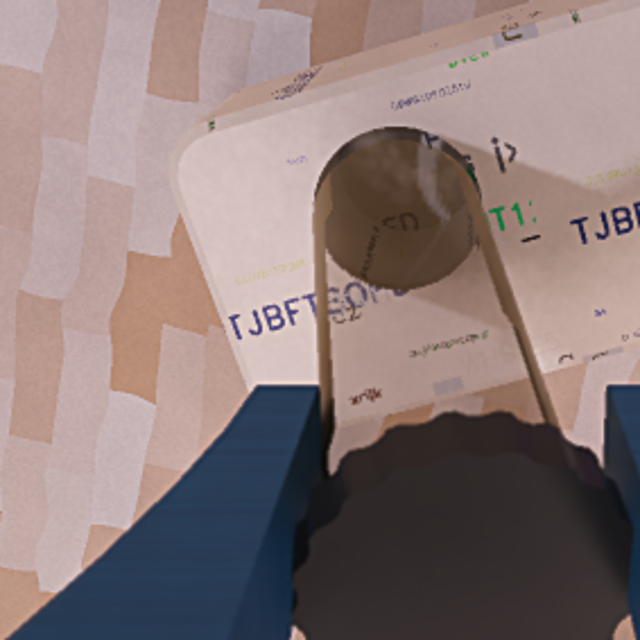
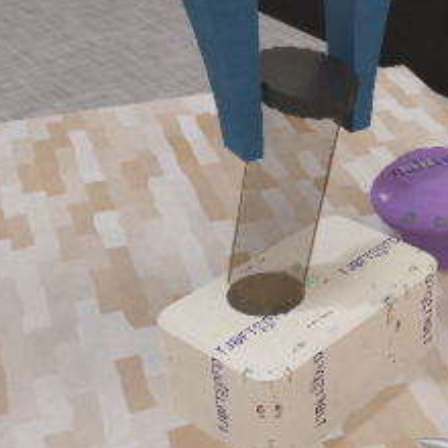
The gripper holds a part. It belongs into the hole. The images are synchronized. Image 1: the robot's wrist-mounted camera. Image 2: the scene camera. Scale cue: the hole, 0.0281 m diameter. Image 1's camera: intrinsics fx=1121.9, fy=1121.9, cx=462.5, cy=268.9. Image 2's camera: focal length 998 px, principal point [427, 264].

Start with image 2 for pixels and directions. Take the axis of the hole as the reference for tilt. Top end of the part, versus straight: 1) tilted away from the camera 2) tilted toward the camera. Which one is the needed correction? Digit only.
1

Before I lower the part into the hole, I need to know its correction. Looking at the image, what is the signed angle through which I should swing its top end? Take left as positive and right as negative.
12°
